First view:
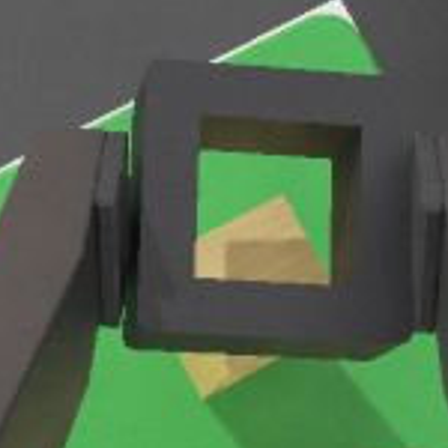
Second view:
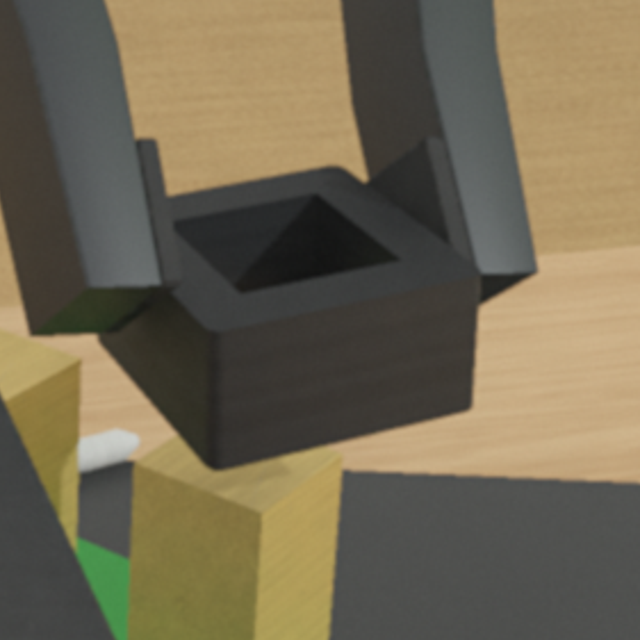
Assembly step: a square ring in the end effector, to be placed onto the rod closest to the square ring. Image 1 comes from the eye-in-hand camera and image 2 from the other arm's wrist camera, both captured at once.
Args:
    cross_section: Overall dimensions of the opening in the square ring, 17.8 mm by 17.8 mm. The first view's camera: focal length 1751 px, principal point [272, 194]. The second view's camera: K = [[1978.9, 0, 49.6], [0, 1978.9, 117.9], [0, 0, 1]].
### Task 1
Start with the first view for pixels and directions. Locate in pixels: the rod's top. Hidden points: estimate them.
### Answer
[256, 282]
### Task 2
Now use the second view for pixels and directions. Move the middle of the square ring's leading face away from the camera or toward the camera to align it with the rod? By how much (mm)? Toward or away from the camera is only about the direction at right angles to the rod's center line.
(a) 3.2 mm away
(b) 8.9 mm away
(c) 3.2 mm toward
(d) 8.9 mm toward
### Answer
a
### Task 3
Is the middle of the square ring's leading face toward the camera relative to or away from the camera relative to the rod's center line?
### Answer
Toward
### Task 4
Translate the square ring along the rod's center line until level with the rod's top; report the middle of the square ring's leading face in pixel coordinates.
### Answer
[271, 475]
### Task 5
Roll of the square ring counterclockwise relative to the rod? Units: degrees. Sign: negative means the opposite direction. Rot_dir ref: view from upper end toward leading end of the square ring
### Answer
-31
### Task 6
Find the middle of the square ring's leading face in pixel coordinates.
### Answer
[278, 373]
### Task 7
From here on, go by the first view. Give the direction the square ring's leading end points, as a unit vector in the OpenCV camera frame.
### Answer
[-0.18, 0.21, 0.96]
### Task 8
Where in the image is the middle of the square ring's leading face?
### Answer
[255, 228]
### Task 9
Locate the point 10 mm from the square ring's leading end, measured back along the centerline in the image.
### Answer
[270, 210]
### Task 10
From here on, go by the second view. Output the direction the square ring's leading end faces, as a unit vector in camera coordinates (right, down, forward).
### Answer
[0.03, 0.92, 0.38]
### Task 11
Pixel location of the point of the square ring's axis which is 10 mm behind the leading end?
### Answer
[279, 288]
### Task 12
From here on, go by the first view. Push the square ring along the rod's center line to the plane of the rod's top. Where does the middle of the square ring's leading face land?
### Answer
[244, 245]
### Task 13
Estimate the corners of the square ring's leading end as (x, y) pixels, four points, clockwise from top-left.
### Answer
[132, 95], [381, 113], [378, 362], [121, 349]
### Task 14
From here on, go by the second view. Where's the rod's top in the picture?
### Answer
[239, 457]
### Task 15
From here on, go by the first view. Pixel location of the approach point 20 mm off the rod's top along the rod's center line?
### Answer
[276, 257]
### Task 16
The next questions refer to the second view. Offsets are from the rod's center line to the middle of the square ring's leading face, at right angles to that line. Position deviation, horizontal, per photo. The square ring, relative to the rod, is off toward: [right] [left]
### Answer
Right
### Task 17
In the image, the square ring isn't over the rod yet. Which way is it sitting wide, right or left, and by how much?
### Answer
Right, 3.6 mm
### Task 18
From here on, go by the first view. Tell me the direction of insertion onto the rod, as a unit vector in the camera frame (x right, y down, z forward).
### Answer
[-0.12, 0.19, 0.97]
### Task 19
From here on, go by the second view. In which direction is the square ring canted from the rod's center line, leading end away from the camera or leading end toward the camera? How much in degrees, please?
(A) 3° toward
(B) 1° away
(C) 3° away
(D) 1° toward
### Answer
C
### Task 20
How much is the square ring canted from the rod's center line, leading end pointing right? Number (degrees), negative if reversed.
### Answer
2
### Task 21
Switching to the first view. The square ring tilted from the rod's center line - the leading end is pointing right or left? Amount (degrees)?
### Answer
4° left
